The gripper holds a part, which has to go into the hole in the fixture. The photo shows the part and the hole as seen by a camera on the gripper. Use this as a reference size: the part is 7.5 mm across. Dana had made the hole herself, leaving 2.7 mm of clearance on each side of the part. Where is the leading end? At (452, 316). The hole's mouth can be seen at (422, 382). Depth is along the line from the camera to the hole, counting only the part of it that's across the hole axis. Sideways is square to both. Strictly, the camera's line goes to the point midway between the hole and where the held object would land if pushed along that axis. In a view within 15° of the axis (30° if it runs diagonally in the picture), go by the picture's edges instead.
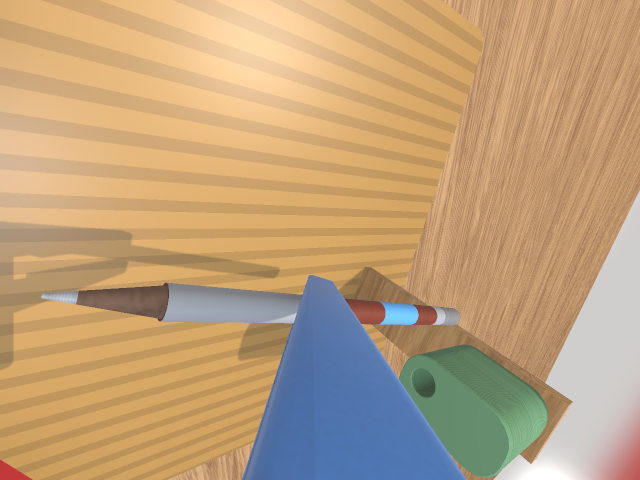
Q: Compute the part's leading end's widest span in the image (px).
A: 13
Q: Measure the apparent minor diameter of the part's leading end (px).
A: 12
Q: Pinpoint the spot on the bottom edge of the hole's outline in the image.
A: (427, 397)
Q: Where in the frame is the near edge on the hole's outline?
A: (433, 380)
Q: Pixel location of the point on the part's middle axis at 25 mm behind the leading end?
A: (422, 315)
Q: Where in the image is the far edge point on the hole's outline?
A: (412, 384)
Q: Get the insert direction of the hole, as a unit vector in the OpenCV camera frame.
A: [0.78, 0.10, 0.62]
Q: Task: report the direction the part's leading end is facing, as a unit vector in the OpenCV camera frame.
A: [0.75, 0.18, 0.63]
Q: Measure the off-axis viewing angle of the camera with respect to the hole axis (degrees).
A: 37
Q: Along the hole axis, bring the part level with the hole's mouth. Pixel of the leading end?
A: (454, 316)
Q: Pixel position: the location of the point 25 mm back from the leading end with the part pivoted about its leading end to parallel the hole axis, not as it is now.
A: (420, 320)
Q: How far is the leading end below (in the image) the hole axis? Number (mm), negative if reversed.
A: -24
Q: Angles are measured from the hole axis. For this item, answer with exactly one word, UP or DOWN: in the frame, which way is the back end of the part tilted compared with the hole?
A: UP
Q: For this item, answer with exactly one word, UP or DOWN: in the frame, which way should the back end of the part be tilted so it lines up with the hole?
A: DOWN
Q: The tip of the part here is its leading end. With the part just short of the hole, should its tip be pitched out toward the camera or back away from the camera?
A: Out toward the camera
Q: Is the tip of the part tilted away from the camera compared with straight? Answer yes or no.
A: yes
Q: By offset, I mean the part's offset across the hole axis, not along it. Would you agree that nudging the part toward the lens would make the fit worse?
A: Yes
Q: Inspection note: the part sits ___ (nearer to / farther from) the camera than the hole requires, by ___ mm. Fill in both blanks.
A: Nearer to, 28 mm
